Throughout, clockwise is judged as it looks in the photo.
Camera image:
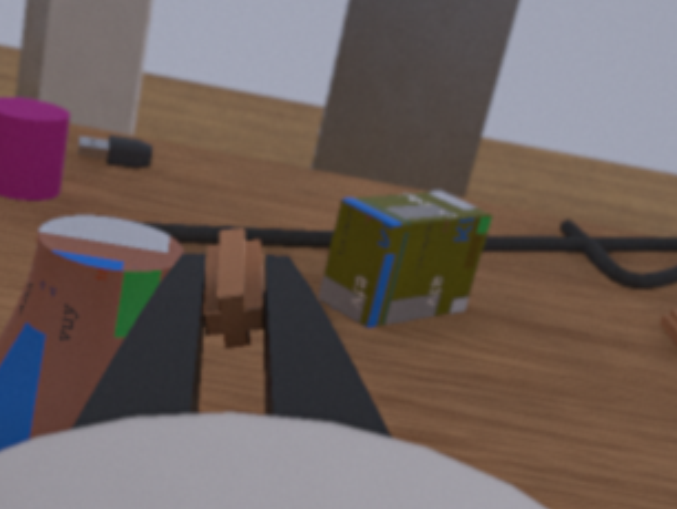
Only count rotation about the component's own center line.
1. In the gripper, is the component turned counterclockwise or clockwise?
Counterclockwise
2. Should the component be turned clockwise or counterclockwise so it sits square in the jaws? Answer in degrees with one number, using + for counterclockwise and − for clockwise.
-9
